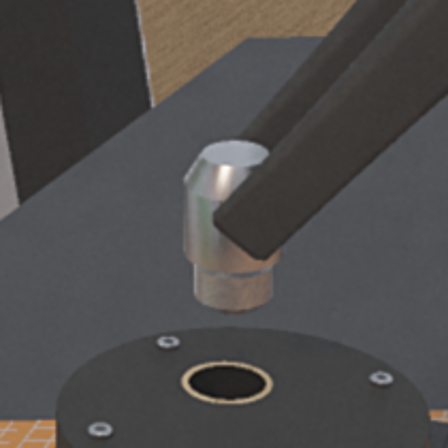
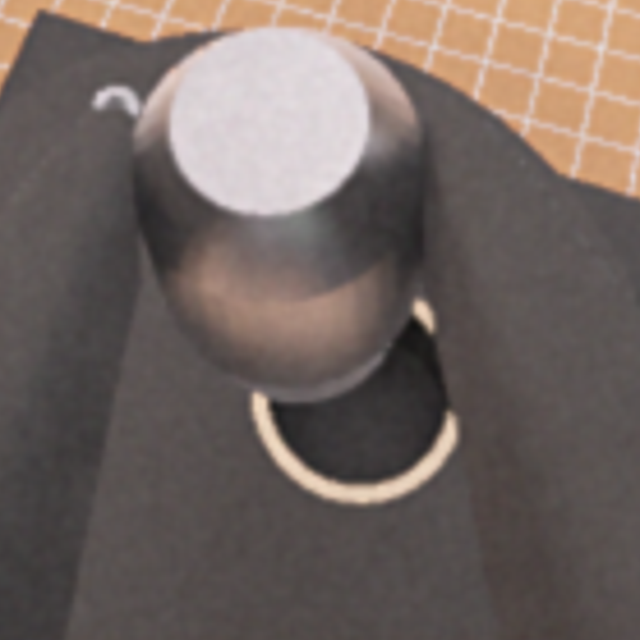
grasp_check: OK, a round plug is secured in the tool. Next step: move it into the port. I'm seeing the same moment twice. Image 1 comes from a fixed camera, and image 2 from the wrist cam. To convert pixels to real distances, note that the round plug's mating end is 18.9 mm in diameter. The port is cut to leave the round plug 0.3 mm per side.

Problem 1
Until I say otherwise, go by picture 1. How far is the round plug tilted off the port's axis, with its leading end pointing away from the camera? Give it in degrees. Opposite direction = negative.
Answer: 2.3
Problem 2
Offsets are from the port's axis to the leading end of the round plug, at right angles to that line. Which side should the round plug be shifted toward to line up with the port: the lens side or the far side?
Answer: the far side
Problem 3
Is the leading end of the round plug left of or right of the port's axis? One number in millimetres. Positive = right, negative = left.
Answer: 0.3
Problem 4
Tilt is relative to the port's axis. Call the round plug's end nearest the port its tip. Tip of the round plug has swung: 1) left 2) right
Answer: 2
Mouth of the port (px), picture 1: (227, 382)
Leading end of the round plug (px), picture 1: (233, 302)
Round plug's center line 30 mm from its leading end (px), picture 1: (235, 190)
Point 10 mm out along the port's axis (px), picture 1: (229, 346)
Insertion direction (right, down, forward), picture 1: [-0.12, 0.92, 0.36]
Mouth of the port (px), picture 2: (358, 386)
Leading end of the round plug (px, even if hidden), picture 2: (301, 309)
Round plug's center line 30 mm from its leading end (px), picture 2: (277, 170)
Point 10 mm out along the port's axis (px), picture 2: (358, 357)
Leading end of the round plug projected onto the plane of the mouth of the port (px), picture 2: (307, 386)
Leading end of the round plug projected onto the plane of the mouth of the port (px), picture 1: (228, 392)
